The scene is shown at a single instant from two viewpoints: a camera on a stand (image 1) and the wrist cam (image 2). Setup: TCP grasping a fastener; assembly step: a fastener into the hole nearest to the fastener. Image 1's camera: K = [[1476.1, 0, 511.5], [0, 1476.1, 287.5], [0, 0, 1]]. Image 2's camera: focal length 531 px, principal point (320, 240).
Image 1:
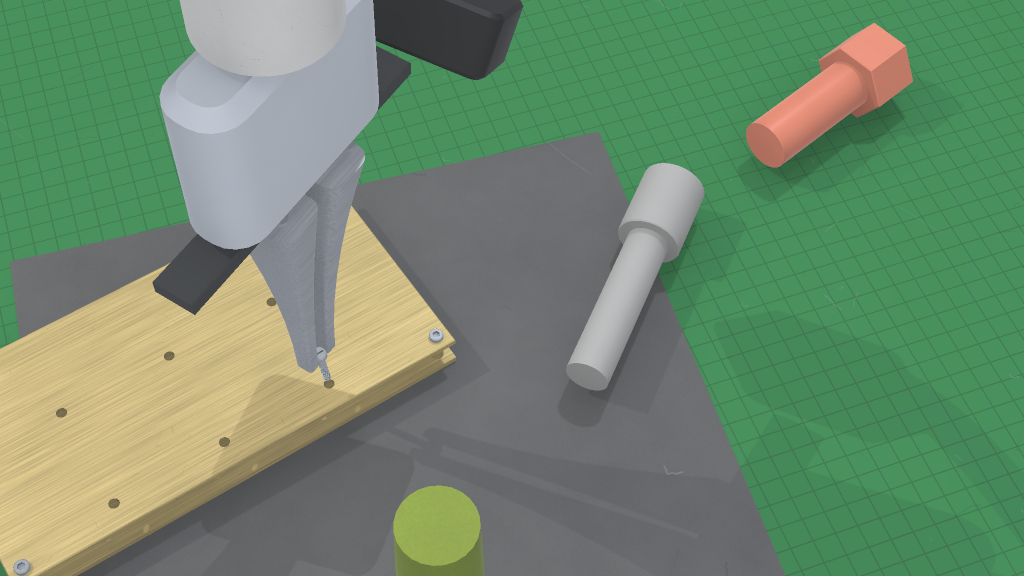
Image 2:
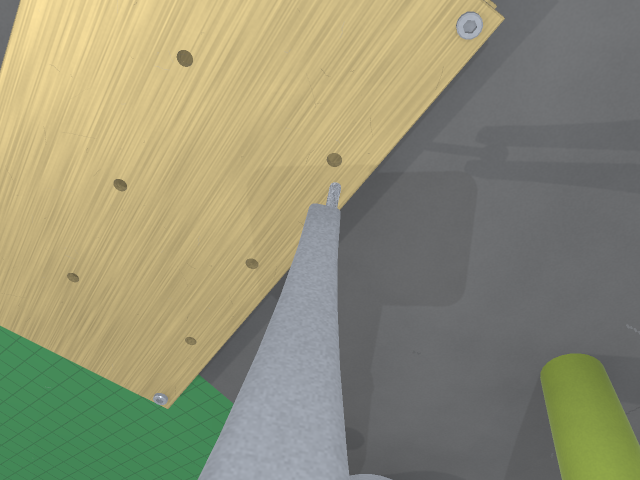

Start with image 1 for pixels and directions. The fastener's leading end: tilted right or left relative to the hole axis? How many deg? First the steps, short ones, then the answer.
Leading end at (327, 377)
20 mm back along its center line: (319, 354)
If it were straight, that would be at (322, 350)
The difference has a component of 3.7 px left
At about 2.73 px/mm, that's 3.7 / 2.73 = 1.4 mm
Its rear end leans asin(1.4 / 20) = 4° that way, so its leading end points right
=> 4° right

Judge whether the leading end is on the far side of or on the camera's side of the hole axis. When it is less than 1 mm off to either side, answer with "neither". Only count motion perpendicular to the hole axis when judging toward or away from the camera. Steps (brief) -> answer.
Image 1: leading end at (327, 377), hole at (329, 383)
Image 2: leading end at (335, 186), hole at (334, 160)
Let g be the gap along the axis, d the offset away from image 1's camera, and s the offset to the right in image 1
s ≈ -0.3 mm
In image 1 it looks 2.5 mm out along the axis: 0.51 g + 0.86 d = 2.5
In image 2 it looks 6.5 mm out along the axis: 0.46 g - 0.62 d - 0.64 s = 6.5
Solving: g = 9.8 mm, d = -2.9 mm
=> camera's side

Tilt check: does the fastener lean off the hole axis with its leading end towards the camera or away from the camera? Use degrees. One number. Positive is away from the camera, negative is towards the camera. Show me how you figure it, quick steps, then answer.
Leading end at (327, 377)
20 mm back along its center line: (319, 354)
If it were straight, that would be at (322, 350)
The difference has a component of 3.5 px towards the camera
At about 2.29 px/mm, that's 3.5 / 2.29 = 1.5 mm
Its rear end leans asin(1.5 / 20) = 4° that way, so its leading end points away from the camera
=> 4
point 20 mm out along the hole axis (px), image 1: (324, 357)
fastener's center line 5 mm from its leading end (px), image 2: (333, 198)
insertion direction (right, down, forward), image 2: [0.13, -0.57, 0.81]
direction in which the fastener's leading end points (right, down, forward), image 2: [0.14, -0.65, 0.75]
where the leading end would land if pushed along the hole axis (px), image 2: (339, 169)
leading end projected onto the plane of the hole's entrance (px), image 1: (329, 390)

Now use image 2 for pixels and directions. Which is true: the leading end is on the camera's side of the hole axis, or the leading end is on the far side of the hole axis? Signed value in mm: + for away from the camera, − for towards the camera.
2.3

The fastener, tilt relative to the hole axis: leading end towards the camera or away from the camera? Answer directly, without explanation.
towards

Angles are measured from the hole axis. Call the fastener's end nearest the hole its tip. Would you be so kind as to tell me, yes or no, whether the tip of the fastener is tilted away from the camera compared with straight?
No
